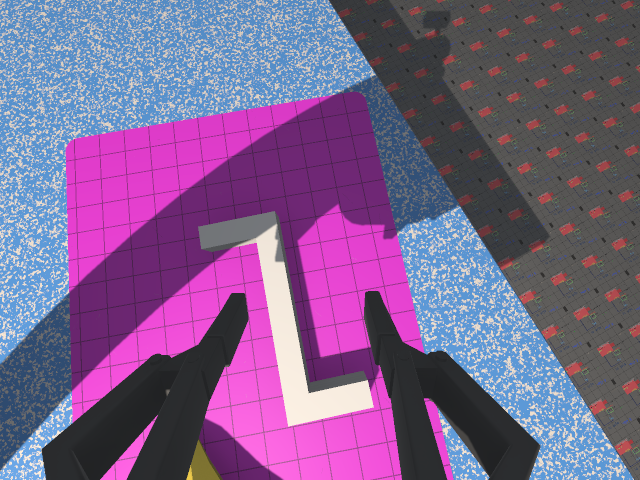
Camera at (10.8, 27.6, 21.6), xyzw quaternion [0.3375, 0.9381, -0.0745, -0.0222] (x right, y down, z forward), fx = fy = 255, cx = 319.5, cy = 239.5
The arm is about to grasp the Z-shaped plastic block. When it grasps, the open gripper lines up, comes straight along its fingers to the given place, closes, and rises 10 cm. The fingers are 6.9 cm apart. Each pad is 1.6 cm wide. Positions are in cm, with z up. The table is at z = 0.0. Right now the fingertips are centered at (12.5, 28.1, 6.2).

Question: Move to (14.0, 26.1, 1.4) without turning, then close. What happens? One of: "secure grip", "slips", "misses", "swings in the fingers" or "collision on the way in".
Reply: secure grip

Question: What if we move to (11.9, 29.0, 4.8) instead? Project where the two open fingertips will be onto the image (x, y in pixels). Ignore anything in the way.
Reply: (270, 308) and (377, 307)

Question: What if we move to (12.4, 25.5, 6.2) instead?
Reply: (223, 271) and (337, 270)
